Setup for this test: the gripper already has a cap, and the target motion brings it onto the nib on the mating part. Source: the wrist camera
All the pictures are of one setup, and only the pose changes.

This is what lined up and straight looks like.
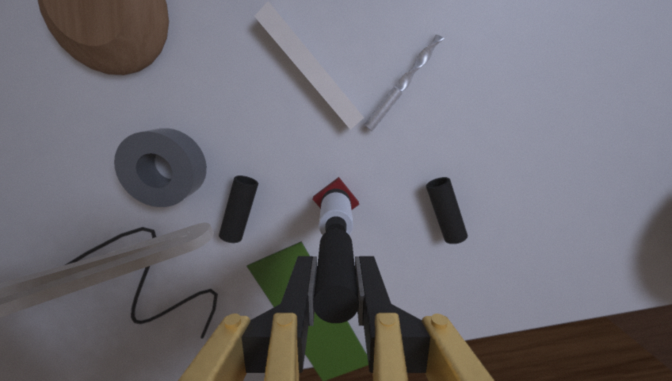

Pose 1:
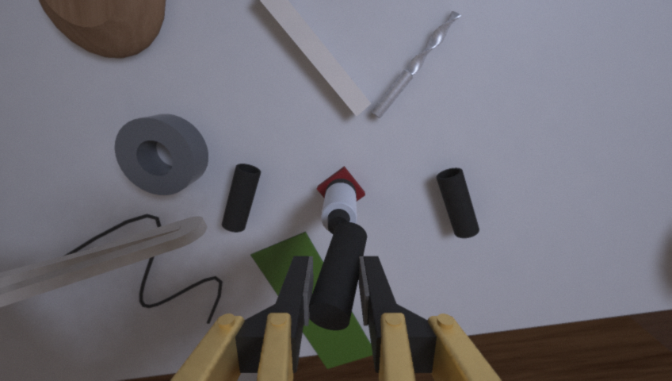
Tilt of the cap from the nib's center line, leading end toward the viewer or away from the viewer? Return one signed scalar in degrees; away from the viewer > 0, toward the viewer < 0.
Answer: -13
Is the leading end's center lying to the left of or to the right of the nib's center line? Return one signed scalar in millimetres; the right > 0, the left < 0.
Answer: +6.3
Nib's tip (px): (337, 231)
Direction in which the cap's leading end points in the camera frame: [0.23, -0.55, 0.80]
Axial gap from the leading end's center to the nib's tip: 2.4 mm

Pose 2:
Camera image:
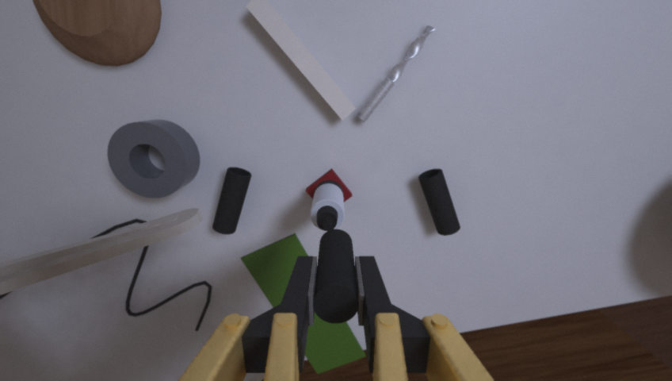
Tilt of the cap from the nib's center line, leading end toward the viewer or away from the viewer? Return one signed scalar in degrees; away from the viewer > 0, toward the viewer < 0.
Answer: 0
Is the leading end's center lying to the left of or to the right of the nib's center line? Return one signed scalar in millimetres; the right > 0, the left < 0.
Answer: +5.1
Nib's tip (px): (326, 226)
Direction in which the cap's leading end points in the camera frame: [0.00, -0.31, 0.95]
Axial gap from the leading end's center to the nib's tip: 8.9 mm

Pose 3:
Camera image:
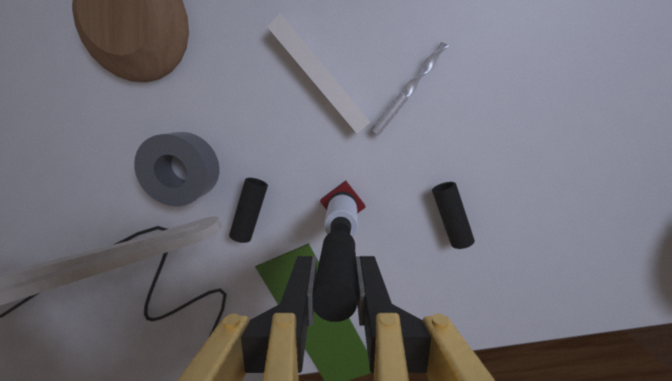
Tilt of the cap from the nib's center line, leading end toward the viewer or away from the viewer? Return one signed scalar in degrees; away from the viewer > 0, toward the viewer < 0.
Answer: 0
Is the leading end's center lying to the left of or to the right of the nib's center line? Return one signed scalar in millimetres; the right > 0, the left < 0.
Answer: -0.1
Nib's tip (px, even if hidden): (340, 236)
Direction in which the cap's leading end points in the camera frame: [0.05, -0.27, 0.96]
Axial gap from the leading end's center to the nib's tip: 9.7 mm

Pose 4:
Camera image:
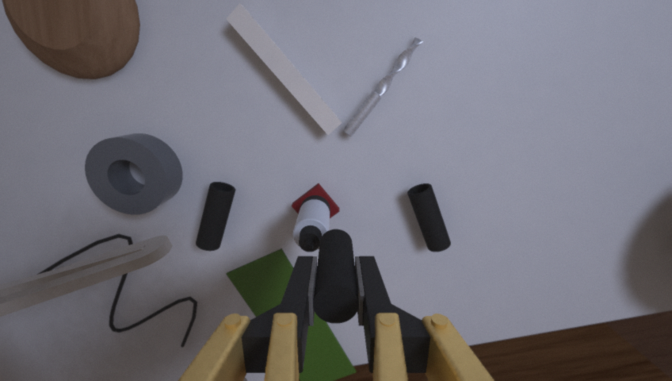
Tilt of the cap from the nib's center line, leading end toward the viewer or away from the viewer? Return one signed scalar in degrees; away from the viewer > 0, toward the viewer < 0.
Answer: 0
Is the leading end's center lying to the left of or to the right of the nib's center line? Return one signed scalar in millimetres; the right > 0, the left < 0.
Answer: +13.5
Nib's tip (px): (308, 248)
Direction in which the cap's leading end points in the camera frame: [0.00, -0.31, 0.95]
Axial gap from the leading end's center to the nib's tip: 0.1 mm

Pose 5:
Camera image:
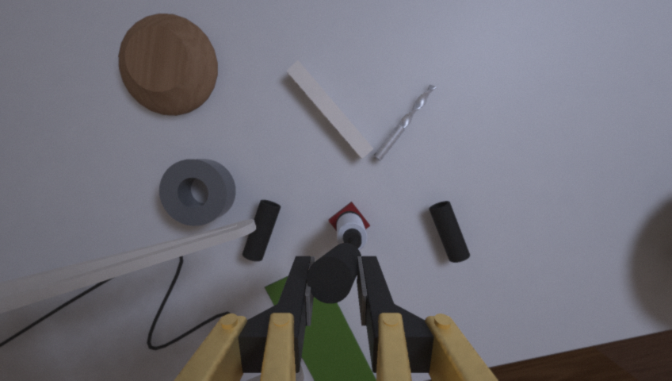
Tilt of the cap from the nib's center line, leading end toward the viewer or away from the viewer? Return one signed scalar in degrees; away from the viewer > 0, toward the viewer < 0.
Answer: +12
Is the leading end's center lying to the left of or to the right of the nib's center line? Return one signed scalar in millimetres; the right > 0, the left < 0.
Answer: -5.3
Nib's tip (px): (353, 244)
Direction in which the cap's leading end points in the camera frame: [0.16, 0.07, 0.98]
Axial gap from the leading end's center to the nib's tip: 26.2 mm

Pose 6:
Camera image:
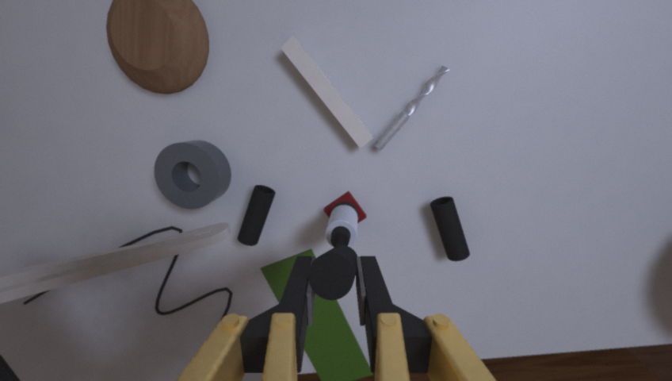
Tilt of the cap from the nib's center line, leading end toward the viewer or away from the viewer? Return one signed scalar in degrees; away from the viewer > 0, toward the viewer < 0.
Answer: +22
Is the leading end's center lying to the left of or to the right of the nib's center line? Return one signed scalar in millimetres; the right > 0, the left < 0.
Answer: +3.2
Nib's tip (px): (339, 245)
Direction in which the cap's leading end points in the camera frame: [0.11, 0.13, 0.99]
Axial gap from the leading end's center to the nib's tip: 20.5 mm

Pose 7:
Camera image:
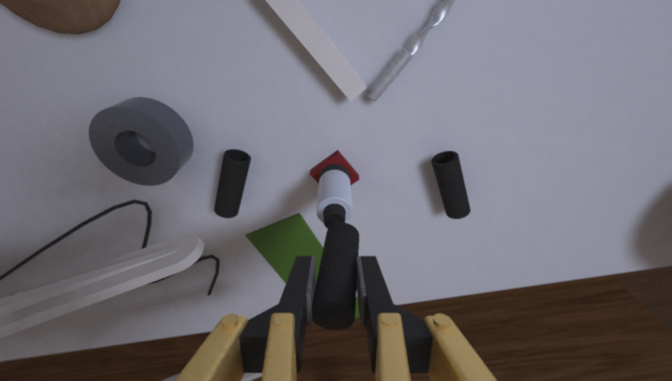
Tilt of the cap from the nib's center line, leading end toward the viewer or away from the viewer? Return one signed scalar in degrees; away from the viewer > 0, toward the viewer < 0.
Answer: 0
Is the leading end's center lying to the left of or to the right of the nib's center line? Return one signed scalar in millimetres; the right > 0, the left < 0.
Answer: +4.2
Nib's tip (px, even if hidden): (334, 229)
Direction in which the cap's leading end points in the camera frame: [0.11, -0.53, 0.84]
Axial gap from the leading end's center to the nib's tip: 3.4 mm
